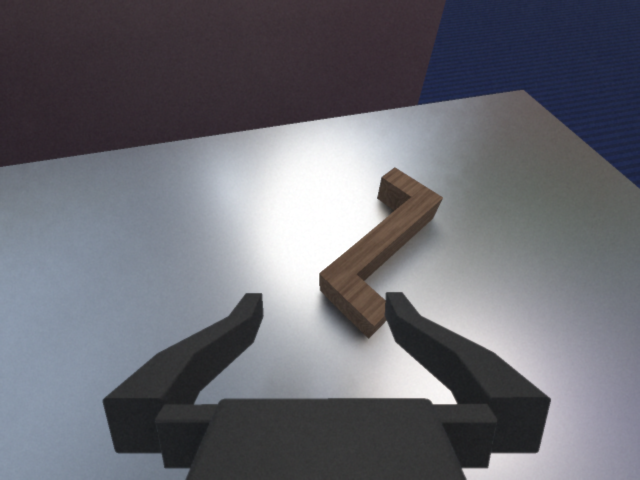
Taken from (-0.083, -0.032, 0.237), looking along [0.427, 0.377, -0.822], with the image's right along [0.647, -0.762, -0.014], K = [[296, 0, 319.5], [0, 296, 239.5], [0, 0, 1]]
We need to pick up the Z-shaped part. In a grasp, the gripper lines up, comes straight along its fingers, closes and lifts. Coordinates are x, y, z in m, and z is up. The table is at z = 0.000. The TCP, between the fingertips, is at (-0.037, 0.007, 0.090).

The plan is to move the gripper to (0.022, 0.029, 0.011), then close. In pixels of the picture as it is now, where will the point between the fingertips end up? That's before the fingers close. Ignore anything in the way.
(348, 275)

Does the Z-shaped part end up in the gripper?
Yes
